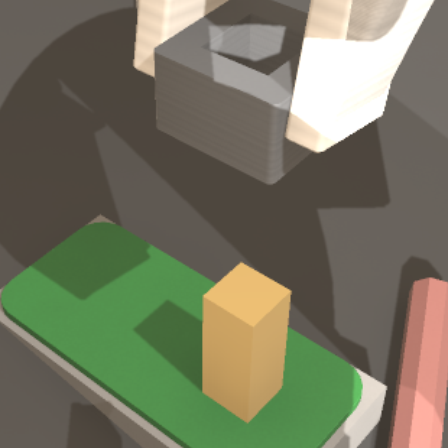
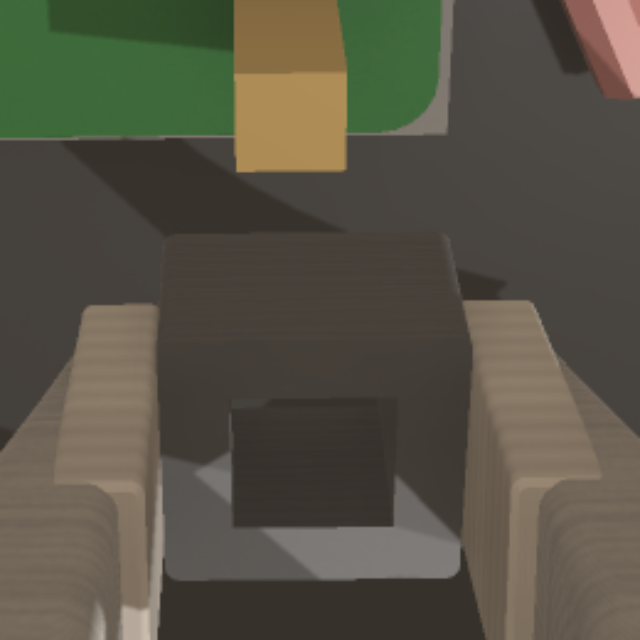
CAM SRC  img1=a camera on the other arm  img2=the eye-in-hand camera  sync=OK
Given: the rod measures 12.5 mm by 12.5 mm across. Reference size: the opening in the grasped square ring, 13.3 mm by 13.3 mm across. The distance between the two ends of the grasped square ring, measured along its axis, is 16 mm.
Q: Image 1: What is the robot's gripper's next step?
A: It's lined up and straight, so push it straight on.
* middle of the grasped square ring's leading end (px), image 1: [255, 121]
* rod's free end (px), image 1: [246, 293]
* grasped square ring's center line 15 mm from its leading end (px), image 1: [258, 46]
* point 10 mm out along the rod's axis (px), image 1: [248, 258]
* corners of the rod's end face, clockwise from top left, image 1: [202, 296], [241, 262], [291, 290], [253, 327]
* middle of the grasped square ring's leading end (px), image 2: [305, 347]
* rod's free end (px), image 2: [290, 122]
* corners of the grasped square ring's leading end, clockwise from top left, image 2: [162, 232], [449, 228], [437, 455], [171, 457]
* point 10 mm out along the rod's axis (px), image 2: [294, 167]
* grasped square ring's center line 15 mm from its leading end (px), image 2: [312, 458]
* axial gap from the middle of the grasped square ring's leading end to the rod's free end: 4.26 cm
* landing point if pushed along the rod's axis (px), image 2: [288, 121]
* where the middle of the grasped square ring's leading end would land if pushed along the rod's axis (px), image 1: [246, 292]
